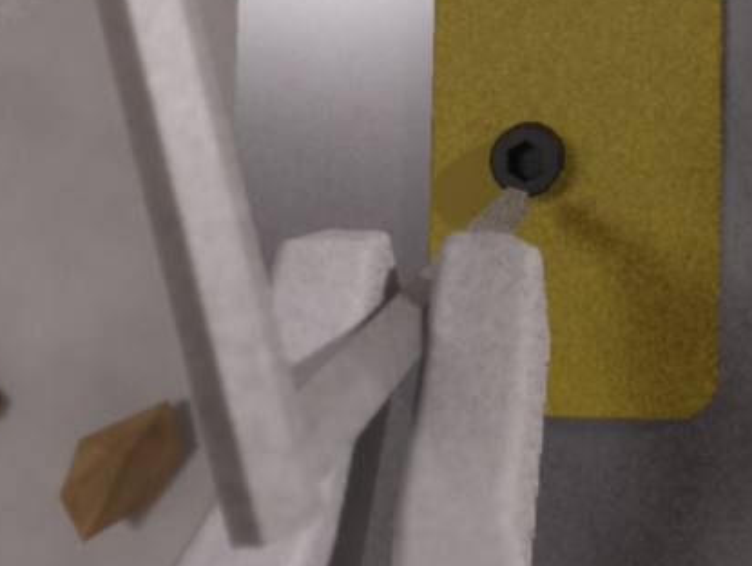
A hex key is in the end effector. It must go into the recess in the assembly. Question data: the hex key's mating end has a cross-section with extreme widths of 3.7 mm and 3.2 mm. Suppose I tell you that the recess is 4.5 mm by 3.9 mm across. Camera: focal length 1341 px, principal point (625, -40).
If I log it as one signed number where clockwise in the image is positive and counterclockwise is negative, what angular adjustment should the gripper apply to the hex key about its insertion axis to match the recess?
16°

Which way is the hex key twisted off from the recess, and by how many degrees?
Counterclockwise, 16°

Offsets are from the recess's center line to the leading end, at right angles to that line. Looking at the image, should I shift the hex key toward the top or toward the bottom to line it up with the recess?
Shift it toward the top of the image.

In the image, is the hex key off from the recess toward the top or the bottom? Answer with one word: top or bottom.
bottom
